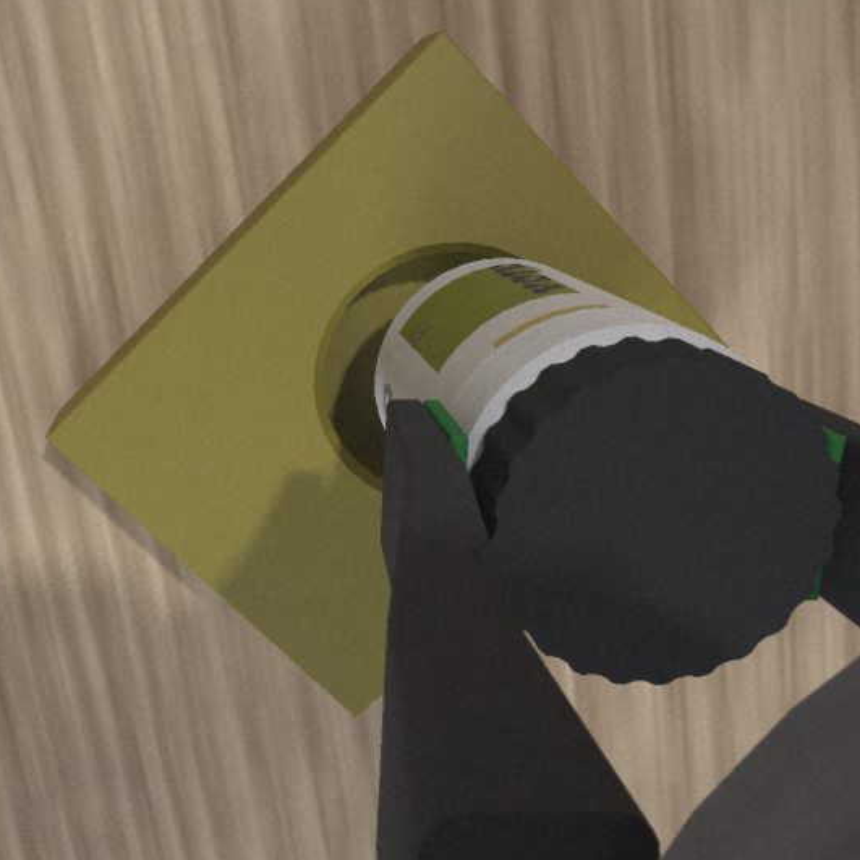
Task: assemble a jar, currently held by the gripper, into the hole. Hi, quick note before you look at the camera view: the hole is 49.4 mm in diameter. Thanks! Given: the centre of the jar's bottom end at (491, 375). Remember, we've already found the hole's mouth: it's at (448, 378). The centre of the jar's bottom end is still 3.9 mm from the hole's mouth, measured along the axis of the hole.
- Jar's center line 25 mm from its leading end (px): (530, 410)
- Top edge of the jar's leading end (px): (499, 267)
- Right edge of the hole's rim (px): (573, 378)
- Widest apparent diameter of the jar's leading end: 222 px
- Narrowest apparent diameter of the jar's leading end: 202 px
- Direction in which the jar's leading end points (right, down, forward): [-0.03, -0.30, 0.96]
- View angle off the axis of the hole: 18 degrees
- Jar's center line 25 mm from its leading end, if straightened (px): (526, 408)
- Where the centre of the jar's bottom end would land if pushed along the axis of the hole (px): (486, 371)

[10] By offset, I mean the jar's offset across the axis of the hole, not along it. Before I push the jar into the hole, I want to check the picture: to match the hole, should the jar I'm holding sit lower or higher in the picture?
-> lower

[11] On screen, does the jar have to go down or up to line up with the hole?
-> Down

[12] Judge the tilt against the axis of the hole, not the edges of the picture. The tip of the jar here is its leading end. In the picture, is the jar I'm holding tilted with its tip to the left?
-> Yes

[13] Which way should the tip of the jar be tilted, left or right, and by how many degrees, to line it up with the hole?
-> Right, 2 degrees
